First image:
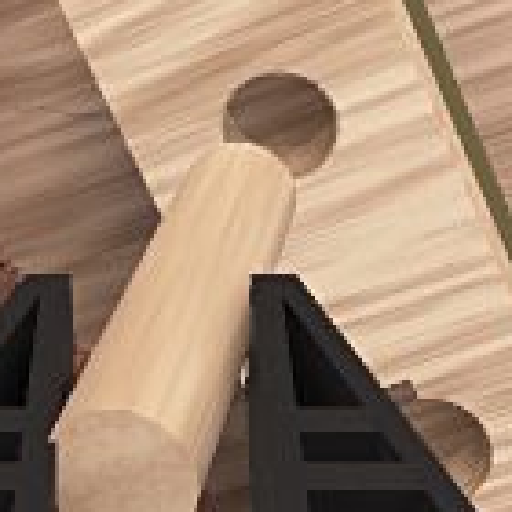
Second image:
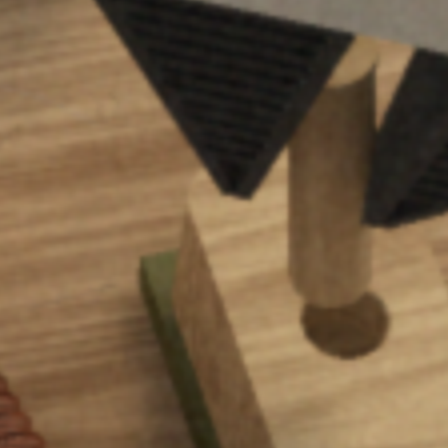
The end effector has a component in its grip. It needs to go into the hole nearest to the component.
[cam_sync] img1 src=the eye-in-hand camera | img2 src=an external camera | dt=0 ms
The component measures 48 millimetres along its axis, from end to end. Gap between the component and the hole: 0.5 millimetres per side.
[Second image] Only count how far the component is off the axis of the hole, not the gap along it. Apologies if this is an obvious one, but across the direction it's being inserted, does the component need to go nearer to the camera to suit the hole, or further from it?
further

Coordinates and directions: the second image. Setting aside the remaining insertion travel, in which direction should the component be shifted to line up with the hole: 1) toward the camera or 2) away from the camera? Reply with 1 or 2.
2

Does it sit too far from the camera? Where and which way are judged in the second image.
No.

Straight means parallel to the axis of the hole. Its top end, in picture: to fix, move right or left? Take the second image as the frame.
right

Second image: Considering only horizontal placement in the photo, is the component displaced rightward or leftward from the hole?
It's displaced leftward.
